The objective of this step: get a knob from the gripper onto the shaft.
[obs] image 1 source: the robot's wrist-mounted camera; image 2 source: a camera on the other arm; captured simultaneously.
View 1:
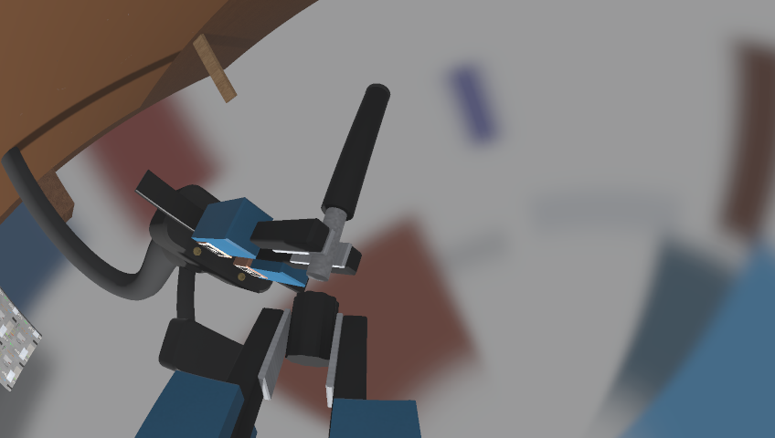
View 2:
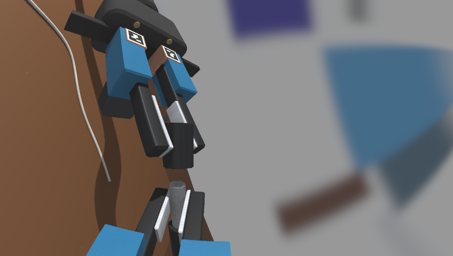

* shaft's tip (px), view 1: x=317, y=277
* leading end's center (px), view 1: x=316, y=300
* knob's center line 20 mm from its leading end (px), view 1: x=310, y=353
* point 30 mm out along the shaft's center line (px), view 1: x=296, y=353
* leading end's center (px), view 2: x=178, y=166
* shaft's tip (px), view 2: x=177, y=184
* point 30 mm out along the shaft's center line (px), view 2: x=177, y=130
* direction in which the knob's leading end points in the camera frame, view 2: [0.00, 1.00, -0.08]
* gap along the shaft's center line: 9.4 mm
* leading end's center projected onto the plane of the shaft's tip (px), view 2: x=178, y=182
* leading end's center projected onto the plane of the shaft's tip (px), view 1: x=323, y=277

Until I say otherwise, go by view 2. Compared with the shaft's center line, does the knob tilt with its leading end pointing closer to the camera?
yes

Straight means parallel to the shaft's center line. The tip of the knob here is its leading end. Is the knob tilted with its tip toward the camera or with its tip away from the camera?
It's tilted 15° with its tip toward the camera.

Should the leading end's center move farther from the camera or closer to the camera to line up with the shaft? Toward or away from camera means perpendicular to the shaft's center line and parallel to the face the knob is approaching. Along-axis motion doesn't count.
closer

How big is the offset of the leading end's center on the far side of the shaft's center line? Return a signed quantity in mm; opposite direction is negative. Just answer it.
2.9
